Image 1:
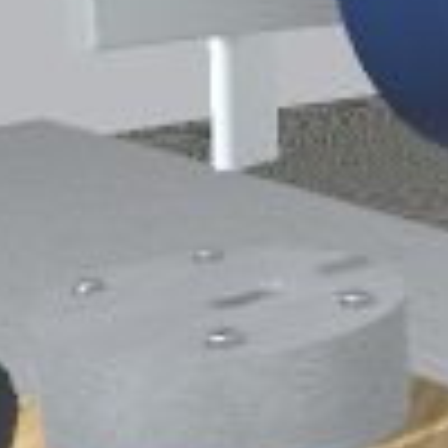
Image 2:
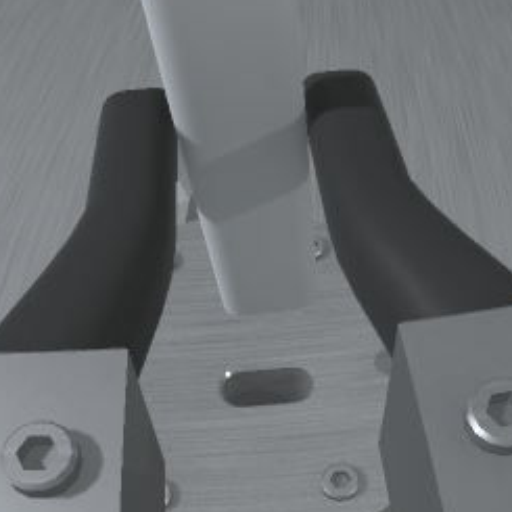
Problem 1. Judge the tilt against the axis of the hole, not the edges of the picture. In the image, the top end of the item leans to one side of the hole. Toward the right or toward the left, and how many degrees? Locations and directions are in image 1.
Toward the right, 2°
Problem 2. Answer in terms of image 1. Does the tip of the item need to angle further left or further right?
Further right
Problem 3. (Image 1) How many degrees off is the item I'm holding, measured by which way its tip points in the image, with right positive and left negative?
-2°
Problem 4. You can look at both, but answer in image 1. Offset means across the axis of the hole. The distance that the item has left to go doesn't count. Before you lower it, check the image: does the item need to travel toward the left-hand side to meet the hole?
Yes
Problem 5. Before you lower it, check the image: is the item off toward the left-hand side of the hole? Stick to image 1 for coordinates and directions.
No
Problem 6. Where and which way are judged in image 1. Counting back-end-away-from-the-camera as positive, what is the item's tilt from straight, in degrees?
-6 degrees
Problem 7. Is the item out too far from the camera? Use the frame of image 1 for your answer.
Yes
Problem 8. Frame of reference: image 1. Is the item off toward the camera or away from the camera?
away from the camera
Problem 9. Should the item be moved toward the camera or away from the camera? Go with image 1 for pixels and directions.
toward the camera
